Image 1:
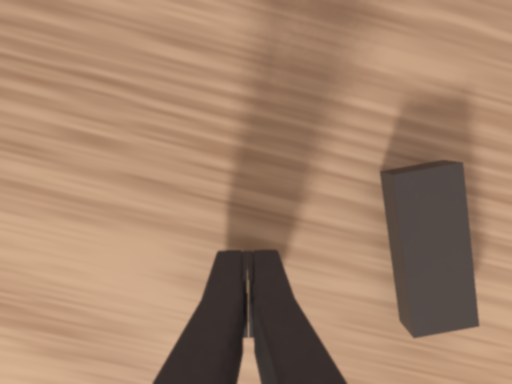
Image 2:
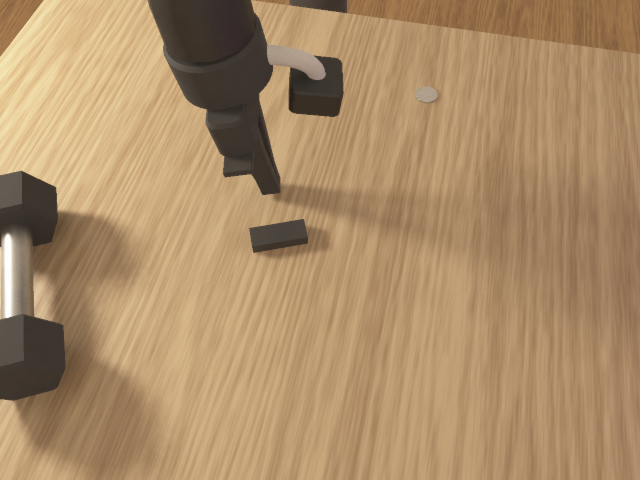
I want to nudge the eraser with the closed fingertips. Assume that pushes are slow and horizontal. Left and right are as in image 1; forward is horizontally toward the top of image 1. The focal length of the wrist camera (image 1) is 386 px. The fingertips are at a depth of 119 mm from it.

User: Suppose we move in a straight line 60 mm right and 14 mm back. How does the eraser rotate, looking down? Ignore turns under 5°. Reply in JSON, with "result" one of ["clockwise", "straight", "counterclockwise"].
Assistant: {"result": "counterclockwise"}

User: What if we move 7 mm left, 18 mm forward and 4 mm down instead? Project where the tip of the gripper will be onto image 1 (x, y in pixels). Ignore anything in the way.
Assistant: [224, 216]

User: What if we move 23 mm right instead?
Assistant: [321, 276]

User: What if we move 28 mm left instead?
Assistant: [156, 277]
